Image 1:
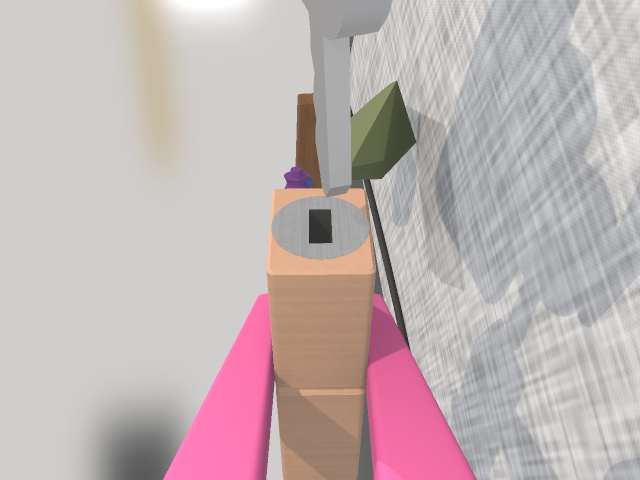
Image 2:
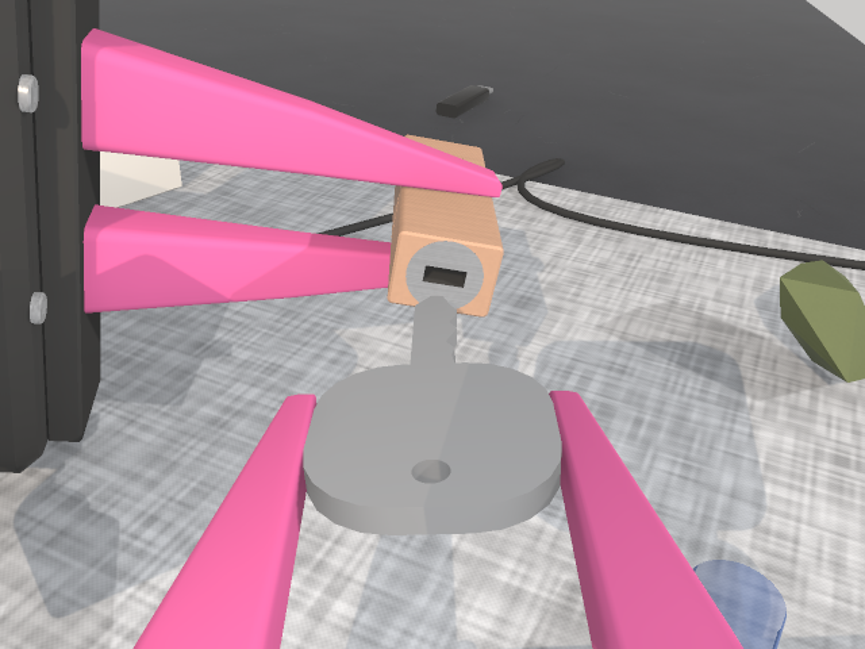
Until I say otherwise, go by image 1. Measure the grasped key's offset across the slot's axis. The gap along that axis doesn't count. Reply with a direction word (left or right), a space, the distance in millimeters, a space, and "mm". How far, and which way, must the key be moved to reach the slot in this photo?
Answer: left 2 mm
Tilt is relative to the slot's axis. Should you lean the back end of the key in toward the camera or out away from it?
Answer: away
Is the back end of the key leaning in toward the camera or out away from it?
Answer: toward
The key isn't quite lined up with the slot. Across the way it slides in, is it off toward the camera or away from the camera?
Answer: toward
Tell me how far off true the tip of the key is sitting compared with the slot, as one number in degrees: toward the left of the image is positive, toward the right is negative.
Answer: -3°
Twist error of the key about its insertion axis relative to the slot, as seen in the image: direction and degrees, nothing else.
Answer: counterclockwise 13°
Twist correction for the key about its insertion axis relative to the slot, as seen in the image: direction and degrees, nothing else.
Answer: clockwise 13°
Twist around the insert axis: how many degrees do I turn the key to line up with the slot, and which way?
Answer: 13°, clockwise
